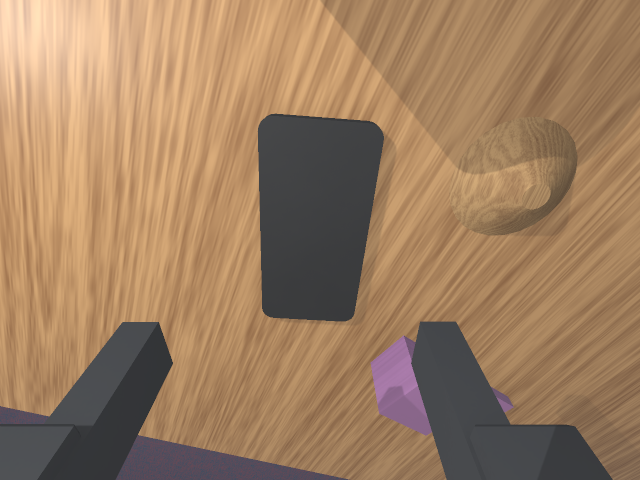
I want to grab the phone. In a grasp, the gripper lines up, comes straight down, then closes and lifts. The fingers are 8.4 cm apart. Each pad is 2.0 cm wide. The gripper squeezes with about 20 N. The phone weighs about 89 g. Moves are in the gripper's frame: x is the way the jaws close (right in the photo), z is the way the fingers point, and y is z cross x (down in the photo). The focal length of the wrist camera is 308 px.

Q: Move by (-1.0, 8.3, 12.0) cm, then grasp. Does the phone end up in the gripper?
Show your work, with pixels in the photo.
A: Open fingertips: (243, 298) and (347, 298)
Their height above the table: 0.7 cm
Way in: a finger hits the phone at (358, 291).
Answer: No
